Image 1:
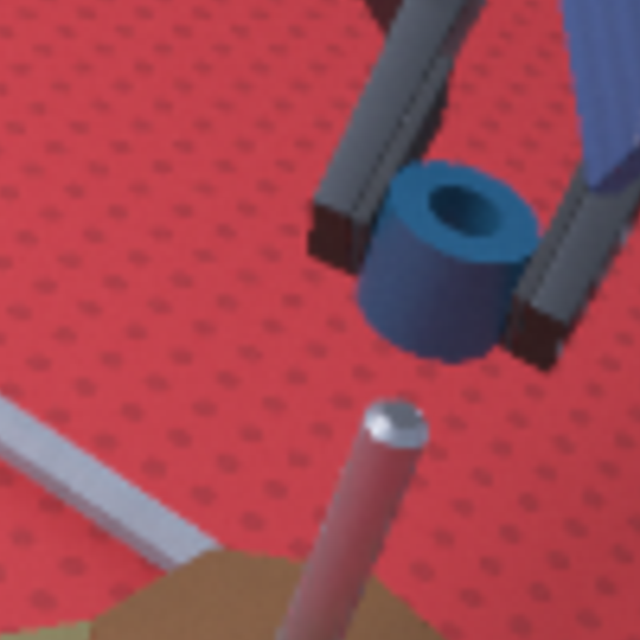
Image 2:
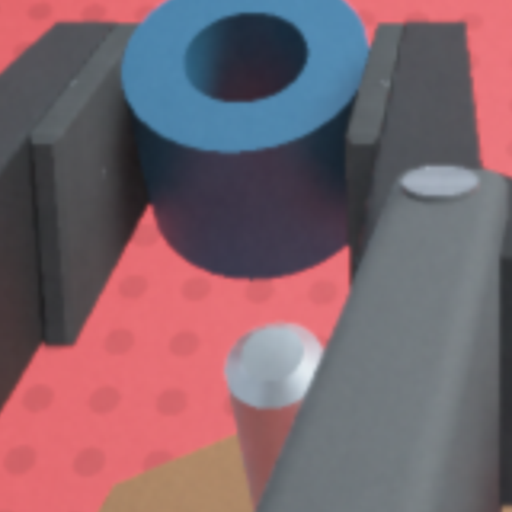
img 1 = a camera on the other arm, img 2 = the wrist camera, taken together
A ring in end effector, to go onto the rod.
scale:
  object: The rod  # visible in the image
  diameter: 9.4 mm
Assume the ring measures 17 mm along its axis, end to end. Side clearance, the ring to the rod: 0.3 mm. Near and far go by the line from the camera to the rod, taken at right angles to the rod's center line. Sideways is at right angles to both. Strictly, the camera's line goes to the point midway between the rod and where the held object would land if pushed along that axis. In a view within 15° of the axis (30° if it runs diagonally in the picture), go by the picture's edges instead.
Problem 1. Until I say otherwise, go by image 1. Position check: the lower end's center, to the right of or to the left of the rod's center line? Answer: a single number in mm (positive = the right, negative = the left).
-1.5

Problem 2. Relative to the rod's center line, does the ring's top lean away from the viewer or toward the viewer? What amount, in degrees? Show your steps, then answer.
If it were straight, the ring would be seen about 53° from end-on
It's seen about 53° from end-on
Its top leans 53 - 53 = 0°
Answer: 0°

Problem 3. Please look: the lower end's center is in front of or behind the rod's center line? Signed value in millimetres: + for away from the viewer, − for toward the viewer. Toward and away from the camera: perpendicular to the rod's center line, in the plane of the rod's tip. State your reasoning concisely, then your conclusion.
Image 1: lower end at [428, 312], rod at [401, 414]
Image 2: lower end at [266, 188], rod at [272, 353]
Let g be the gap along the axis, d the offset away from image 1's camera, and s the offset to the right in image 1
s ≈ -1.5 mm
In image 1 it looks 13.5 mm out along the axis: 0.77 g + 0.64 d = 13.5
In image 2 it looks 13.9 mm out along the axis: 0.56 g - 0.82 d + 0.11 s = 13.9
Solving: g = 20.3 mm, d = -3.3 mm
Answer: -3.3

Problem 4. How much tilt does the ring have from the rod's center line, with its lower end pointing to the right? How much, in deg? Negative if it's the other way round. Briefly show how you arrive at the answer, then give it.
Lower end at [428, 312]
10 mm back along its center line: [450, 252]
If it were straight, that would be at [450, 252]
The difference has a component of 0.0 px to the right
At about 7.93 px/mm, that's 0.0 / 7.93 = 0.0 mm
Its top leans asin(0.0 / 10) = 0° that way
Answer: 0
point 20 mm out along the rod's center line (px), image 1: [443, 304]
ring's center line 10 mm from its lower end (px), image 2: [255, 112]
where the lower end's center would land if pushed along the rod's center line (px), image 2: [288, 322]
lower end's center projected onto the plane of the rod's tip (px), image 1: [384, 424]
